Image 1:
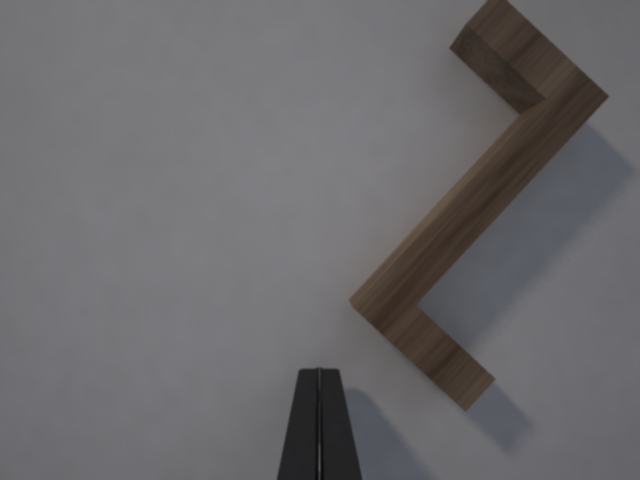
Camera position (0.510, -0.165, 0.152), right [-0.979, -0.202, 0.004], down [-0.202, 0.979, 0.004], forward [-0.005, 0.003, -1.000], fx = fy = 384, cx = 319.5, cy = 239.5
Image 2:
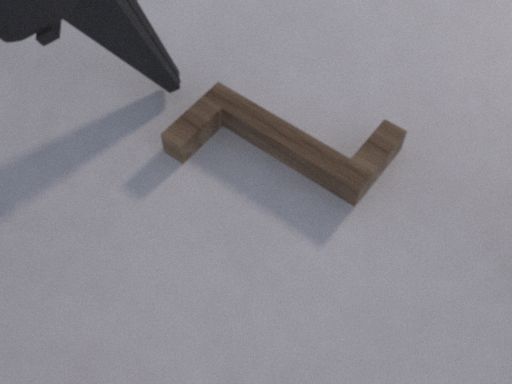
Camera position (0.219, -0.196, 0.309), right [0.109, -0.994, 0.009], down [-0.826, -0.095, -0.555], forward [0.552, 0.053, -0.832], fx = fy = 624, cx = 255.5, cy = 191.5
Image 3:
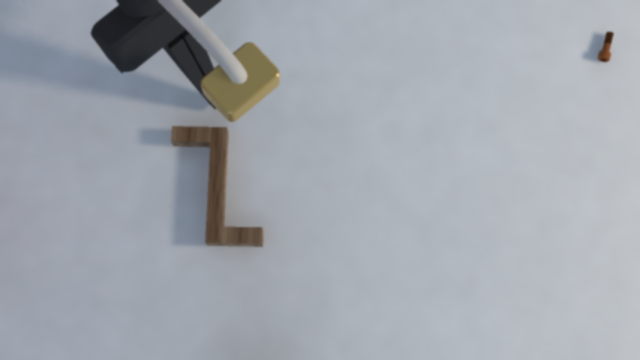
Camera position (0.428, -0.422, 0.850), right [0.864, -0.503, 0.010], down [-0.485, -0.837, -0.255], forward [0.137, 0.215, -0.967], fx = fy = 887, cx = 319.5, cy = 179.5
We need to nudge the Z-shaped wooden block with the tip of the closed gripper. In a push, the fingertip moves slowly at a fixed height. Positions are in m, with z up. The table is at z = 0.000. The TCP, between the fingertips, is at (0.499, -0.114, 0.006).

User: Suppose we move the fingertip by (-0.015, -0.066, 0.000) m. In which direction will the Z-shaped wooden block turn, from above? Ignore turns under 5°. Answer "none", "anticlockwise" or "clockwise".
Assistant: clockwise

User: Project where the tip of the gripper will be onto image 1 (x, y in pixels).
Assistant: (393, 212)

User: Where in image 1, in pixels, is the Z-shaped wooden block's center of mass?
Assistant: (471, 203)

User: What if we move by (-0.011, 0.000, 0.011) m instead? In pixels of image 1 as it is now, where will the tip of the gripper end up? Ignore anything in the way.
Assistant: (349, 391)
